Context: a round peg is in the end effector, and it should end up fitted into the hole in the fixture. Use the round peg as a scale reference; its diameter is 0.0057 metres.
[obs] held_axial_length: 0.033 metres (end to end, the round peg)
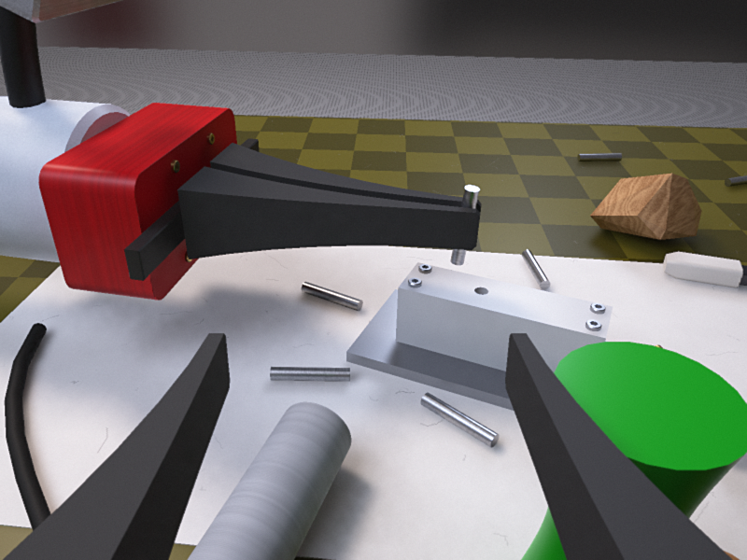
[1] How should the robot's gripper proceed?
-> Tilt the round peg's tail end 5° left, pivoting on its bottom. Shift the round peg 11.4 mm right and 0.6 mm towards the camera. Then slide it straight in.

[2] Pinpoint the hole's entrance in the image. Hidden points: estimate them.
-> (481, 290)

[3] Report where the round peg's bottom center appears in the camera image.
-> (457, 262)

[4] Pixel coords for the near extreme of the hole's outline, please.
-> (481, 294)

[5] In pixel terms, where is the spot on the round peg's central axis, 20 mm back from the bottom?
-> (465, 219)

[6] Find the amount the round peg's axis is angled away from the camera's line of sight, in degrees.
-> 61

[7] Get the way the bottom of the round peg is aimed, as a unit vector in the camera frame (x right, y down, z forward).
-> [-0.10, 0.84, 0.54]

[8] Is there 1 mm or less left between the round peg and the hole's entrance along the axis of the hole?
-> No

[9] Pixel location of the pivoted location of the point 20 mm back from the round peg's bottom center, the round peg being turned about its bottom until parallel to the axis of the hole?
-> (461, 218)

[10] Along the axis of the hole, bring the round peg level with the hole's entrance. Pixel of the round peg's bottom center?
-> (454, 287)

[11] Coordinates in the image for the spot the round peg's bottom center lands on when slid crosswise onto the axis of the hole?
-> (484, 265)
